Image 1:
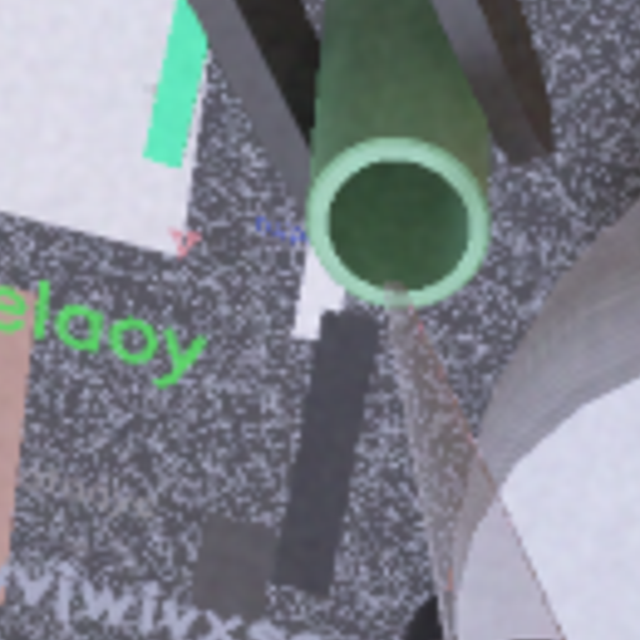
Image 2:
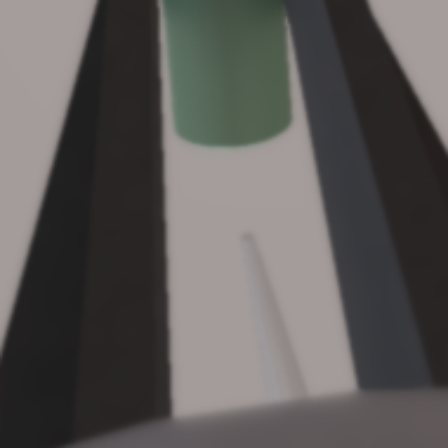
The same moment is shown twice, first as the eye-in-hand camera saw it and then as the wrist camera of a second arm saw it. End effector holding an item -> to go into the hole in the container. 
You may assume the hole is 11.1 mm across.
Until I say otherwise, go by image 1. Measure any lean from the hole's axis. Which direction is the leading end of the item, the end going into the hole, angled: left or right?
left

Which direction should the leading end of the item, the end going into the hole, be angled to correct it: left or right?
right

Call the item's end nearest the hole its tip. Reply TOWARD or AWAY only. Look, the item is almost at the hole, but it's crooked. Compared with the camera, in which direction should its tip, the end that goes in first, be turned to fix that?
AWAY

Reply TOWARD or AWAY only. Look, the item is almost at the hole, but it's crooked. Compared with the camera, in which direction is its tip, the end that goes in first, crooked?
TOWARD

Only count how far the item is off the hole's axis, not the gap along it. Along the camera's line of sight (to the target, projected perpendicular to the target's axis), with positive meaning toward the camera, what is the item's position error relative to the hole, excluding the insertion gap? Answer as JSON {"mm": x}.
{"mm": 2}

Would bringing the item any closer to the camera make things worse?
Yes
